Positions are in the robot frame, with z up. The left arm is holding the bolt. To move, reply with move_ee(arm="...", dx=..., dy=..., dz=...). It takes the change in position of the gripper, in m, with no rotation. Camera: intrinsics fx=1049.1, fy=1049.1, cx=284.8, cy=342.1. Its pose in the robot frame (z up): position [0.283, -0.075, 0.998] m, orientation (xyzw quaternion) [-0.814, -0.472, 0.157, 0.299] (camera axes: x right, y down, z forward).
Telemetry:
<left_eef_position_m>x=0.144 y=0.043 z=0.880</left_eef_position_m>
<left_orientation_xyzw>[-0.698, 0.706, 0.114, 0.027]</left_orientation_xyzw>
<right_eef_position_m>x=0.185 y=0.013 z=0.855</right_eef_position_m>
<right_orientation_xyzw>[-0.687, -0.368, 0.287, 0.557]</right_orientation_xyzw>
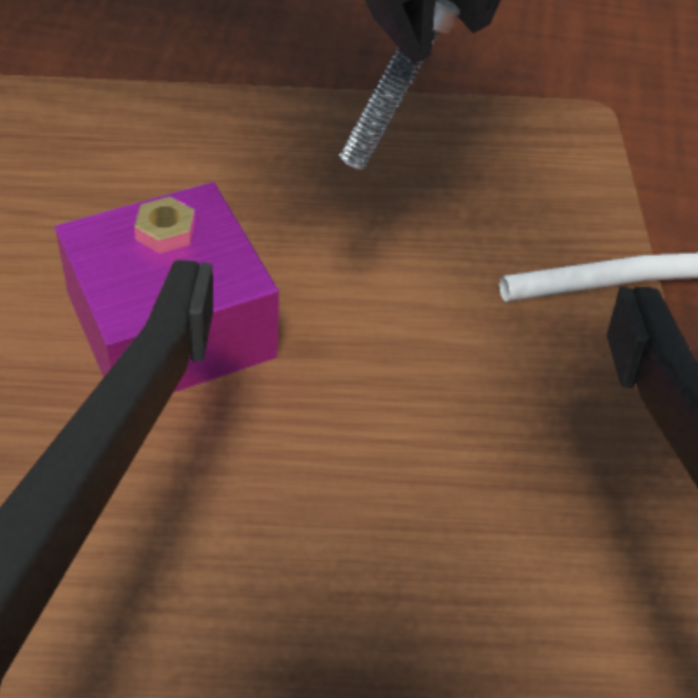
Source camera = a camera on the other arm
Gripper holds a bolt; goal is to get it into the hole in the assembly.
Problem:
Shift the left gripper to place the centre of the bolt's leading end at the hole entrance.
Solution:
move_ee(arm="left", dx=-0.032, dy=-0.030, dz=-0.029)

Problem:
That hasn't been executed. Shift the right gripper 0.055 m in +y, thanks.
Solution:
move_ee(arm="right", dx=0.000, dy=0.055, dz=0.000)
